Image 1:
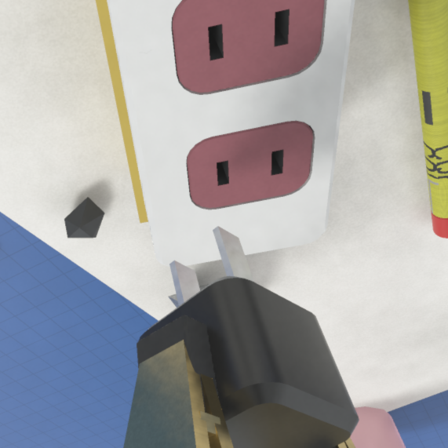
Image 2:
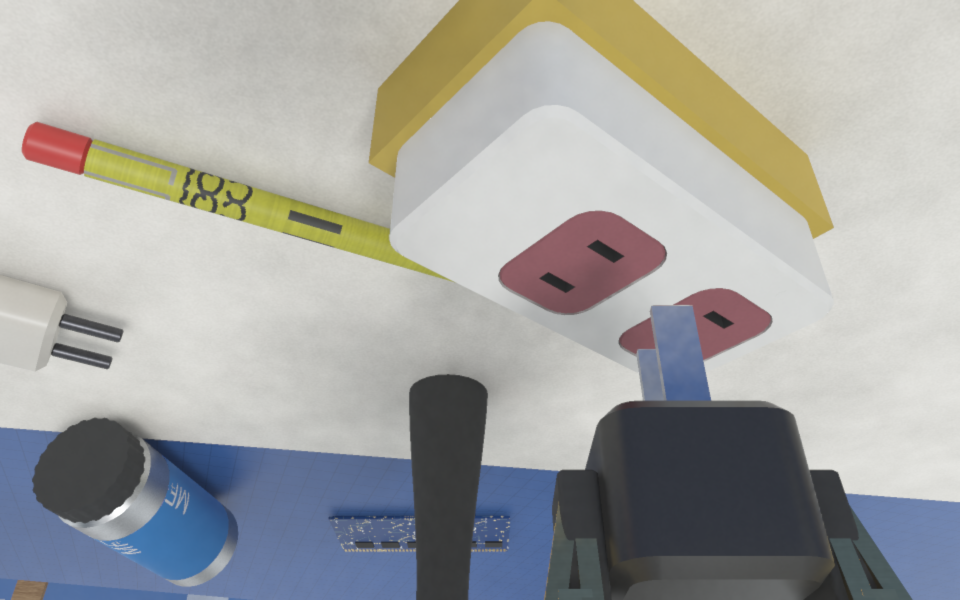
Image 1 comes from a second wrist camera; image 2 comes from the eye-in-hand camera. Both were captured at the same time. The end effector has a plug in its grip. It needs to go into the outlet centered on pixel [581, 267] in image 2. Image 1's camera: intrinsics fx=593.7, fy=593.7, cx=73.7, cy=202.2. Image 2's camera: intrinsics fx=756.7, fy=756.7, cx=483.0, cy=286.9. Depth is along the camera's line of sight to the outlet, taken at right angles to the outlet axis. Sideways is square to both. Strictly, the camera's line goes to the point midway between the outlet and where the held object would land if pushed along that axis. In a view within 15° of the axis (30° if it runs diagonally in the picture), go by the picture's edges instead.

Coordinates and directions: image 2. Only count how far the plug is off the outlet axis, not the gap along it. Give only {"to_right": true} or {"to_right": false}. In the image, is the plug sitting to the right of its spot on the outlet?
{"to_right": true}

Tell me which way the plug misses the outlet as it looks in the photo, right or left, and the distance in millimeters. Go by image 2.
Right, 13 millimeters

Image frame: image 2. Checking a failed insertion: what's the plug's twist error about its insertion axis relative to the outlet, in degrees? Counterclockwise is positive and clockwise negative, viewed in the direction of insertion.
40°

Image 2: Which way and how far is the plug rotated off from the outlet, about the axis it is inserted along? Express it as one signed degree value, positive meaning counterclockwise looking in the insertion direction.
+40°

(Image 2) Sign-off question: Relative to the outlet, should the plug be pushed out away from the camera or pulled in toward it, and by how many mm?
Out away from the camera, 9 mm
